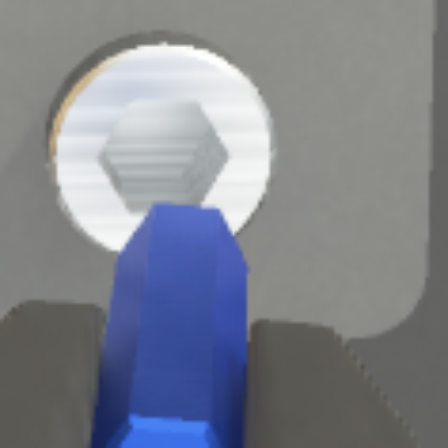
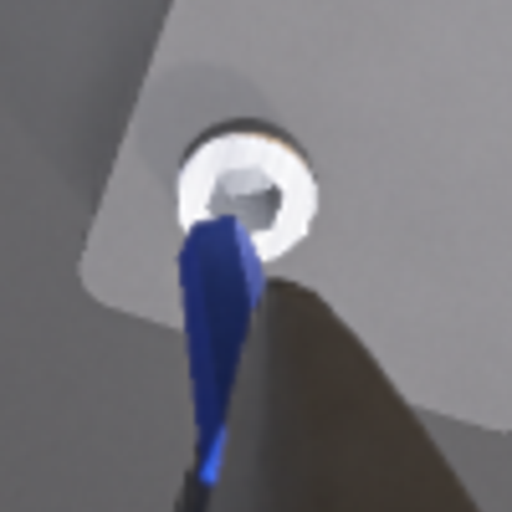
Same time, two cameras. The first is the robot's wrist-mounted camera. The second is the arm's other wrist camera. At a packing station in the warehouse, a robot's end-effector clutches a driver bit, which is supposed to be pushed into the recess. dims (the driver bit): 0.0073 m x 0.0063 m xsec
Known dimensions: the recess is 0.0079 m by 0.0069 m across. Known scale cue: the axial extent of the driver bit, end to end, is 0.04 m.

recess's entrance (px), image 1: (163, 157)
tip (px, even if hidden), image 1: (183, 257)
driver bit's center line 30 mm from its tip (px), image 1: (168, 421)
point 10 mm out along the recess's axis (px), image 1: (180, 204)
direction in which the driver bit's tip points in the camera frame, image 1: [0.03, -0.23, 0.97]
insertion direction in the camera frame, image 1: [-0.09, -0.27, 0.96]
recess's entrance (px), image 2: (245, 201)
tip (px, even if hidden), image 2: (217, 249)
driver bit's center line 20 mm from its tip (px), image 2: (233, 346)
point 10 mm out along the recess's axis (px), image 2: (245, 251)
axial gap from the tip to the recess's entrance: 11.1 mm
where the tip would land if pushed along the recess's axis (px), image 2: (218, 193)
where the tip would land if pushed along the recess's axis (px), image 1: (164, 202)
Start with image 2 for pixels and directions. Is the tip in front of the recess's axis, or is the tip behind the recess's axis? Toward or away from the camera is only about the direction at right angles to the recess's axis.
in front
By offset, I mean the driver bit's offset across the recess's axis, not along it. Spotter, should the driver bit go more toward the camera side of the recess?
No
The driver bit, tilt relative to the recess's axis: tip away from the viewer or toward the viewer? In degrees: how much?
away, 6 degrees
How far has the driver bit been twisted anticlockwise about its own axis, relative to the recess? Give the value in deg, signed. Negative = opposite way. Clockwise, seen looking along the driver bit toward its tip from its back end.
-4
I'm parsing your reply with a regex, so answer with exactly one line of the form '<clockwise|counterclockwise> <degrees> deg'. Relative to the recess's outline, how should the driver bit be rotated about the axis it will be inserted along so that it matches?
counterclockwise 4 deg
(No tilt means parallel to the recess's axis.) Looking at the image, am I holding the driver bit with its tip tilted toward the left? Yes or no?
Yes
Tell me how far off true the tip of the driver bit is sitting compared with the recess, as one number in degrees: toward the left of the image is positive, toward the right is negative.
4°
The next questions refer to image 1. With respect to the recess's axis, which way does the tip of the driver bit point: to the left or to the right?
right
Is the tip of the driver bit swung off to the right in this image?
Yes.
